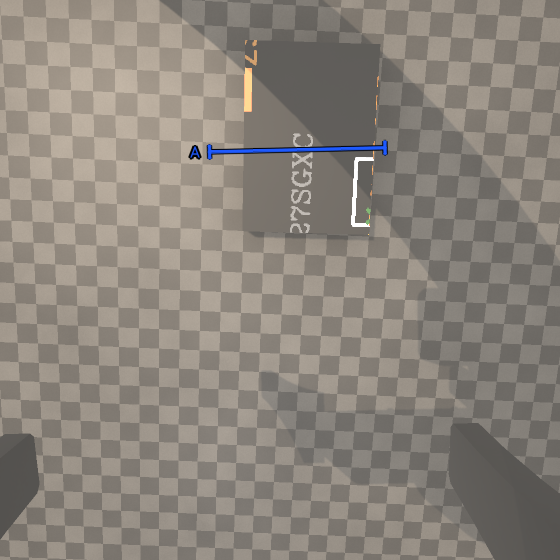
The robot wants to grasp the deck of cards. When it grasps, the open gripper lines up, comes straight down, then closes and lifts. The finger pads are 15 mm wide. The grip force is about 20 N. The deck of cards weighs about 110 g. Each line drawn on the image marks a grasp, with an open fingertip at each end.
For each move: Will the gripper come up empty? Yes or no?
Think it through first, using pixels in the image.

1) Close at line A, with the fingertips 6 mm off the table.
Open fingertips: (209, 151) and (385, 147)
Way in: clear.
The fingers overlap it by 14 mm from their tips.
Width at the pads: 70 mm
Once gripped, the pads press on it head-on.
Weight: about 110 g
Center of mass: (307, 143), 3 mm horizontally from the middle of where it's gripped
The pads can hold that.
Answer: No
